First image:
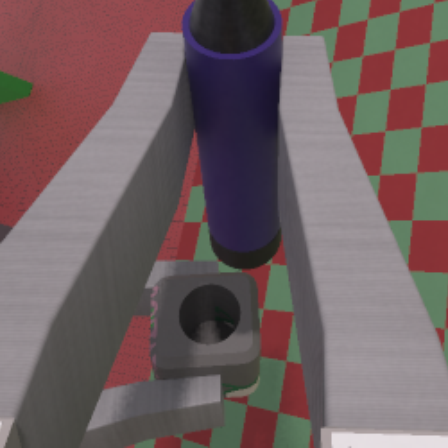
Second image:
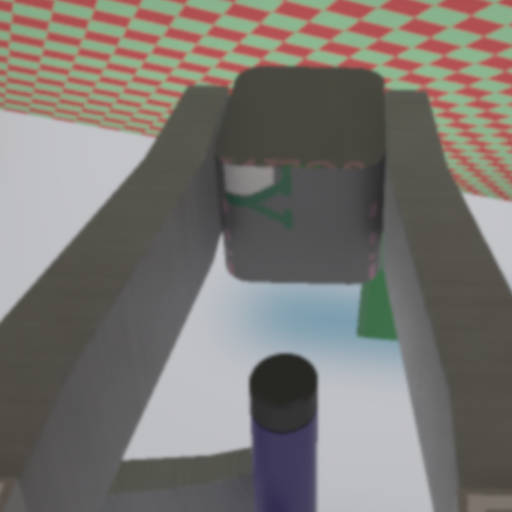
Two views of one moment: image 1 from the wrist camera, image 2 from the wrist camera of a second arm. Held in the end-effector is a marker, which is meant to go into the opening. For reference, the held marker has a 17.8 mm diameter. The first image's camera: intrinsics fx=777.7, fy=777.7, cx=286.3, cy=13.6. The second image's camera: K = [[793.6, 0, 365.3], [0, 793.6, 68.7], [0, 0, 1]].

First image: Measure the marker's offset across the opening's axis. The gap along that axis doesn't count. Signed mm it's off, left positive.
-10.7 mm
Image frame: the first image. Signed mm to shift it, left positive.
10.7 mm
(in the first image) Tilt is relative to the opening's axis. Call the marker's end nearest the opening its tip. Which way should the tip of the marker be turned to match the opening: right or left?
Left
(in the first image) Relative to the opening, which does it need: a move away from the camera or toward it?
away
